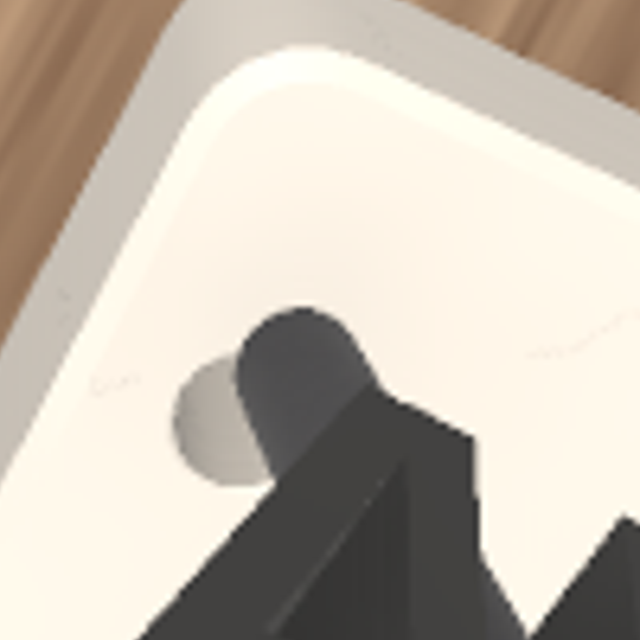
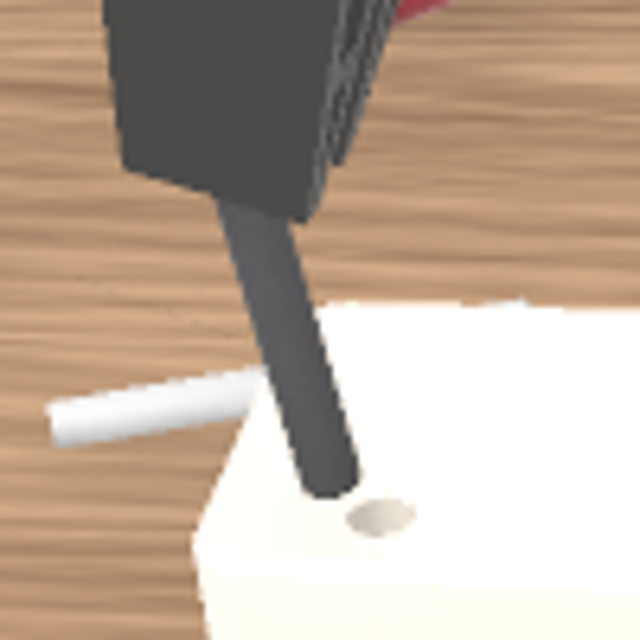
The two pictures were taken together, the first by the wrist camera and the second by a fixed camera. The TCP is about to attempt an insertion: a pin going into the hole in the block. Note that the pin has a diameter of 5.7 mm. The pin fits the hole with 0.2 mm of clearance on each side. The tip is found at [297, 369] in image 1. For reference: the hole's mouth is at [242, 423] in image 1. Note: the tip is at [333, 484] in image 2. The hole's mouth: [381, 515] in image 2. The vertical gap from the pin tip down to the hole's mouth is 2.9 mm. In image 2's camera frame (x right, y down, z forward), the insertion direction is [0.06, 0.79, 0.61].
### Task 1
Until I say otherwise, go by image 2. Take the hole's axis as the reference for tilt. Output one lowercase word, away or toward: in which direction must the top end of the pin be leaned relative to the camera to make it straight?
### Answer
toward
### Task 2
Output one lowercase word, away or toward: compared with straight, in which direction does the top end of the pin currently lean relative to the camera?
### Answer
away
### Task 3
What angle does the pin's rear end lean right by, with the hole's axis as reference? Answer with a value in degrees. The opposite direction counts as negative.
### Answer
-6.8
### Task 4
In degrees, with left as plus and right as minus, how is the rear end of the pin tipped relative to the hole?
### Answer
+6.8°
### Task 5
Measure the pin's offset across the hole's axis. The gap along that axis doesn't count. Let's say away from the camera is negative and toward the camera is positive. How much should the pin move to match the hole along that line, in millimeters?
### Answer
+2 mm
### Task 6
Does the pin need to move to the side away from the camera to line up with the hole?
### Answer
No
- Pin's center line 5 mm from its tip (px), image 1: [312, 400]
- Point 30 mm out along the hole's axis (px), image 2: [340, 230]
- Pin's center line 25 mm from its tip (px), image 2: [263, 250]
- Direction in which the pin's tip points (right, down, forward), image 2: [0.18, 0.79, 0.59]
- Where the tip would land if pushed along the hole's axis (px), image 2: [337, 511]
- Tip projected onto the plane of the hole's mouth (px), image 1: [291, 344]
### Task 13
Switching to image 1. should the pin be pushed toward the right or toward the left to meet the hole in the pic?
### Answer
toward the left
